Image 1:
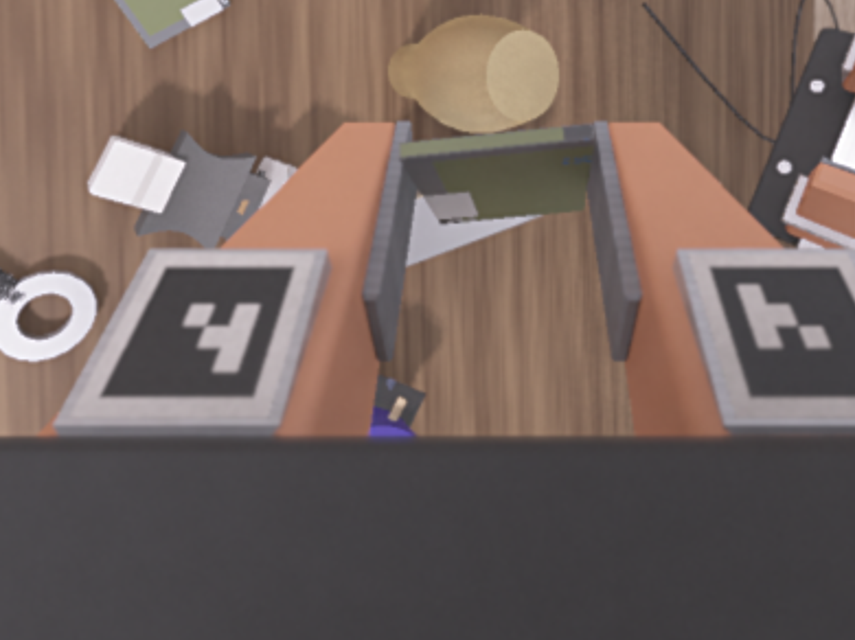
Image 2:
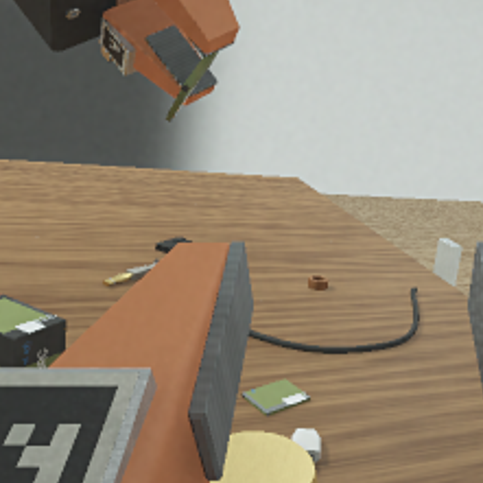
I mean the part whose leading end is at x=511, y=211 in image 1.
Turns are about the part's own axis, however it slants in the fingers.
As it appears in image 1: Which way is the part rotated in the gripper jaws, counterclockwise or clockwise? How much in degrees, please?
4 degrees counterclockwise
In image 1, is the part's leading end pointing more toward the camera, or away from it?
away
